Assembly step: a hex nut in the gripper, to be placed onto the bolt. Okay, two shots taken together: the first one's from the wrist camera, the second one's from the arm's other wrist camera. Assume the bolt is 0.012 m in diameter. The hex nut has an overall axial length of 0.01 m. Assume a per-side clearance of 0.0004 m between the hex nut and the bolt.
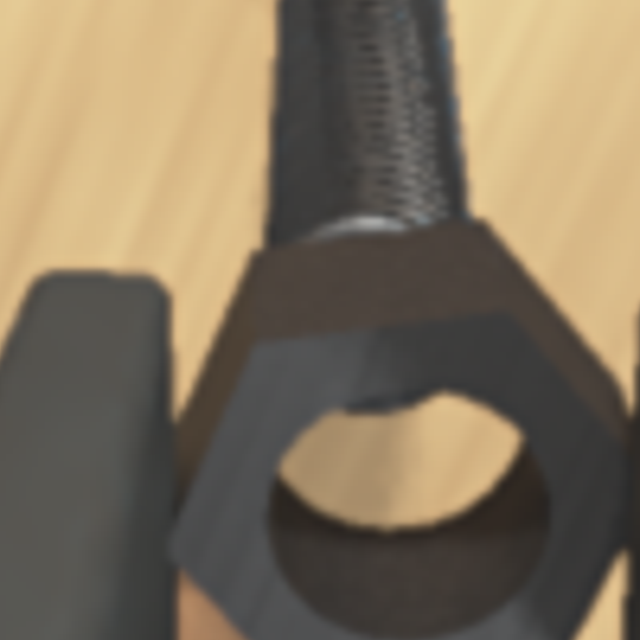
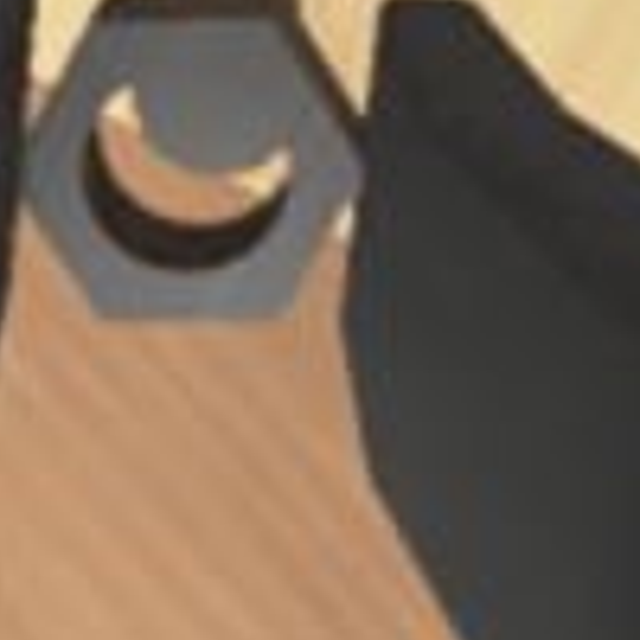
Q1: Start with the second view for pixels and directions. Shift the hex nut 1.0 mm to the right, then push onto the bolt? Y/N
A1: No. Tilt the hex nut's tail end 3° to the right, pivoting on its leading end. Then make that move, and slide it straight on.
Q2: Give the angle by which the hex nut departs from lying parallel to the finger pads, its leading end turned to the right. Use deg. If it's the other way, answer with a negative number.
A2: 5
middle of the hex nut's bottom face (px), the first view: [392, 410]
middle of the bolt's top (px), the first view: [370, 321]
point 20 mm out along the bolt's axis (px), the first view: [375, 531]
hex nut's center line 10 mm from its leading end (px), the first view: [408, 516]
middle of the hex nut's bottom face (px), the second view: [198, 128]
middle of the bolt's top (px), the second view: [216, 96]
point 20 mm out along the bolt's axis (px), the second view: [208, 176]
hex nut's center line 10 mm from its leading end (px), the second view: [184, 173]
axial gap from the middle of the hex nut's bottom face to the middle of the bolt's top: 9.1 mm
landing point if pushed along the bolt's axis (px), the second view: [202, 94]
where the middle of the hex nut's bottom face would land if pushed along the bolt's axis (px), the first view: [389, 323]
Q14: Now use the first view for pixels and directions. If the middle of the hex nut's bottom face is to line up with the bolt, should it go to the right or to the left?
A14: left
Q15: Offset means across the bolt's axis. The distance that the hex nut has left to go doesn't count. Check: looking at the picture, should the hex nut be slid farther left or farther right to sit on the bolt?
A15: Farther left
